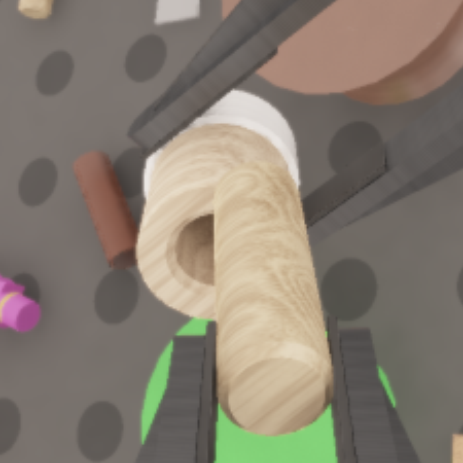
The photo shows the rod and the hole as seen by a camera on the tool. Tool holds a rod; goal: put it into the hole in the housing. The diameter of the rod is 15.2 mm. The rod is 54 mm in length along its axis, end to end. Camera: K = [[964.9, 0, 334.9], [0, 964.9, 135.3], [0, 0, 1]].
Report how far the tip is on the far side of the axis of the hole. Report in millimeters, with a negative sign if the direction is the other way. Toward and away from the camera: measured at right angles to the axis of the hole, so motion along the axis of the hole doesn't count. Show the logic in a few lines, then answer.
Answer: Tip at x=256, y=195, hole at x=217, y=254
Gap along the axis ≈ 0.4 mm
Pushed straight in, it lands at x=256, y=194
Its miss has a component of 61.0 px nearer to the camera
Scale that way ≈ 4.82 px/mm
Offset = 61.0 / 4.82 = 12.7 mm
Answer: -12.7
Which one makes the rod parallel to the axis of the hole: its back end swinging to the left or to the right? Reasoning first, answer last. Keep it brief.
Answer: Tip at x=256, y=195
50 mm back along its center line: x=274, y=375
If it were straight, that would be at x=256, y=376
The difference has a component of 18.0 px to the right
At about 7.64 px/mm, that's 18.0 / 7.64 = 2.4 mm
Its back end leans asin(2.4 / 50) = 3° that way, so its tip points to the left
Answer: Left
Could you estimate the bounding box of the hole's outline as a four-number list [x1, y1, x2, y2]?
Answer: [174, 217, 259, 290]
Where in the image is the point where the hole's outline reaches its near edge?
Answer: x=218, y=217
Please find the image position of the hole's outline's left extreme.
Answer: x=174, y=253
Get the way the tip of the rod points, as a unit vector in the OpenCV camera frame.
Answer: [-0.12, -0.41, 0.90]
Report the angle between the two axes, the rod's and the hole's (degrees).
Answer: 3°
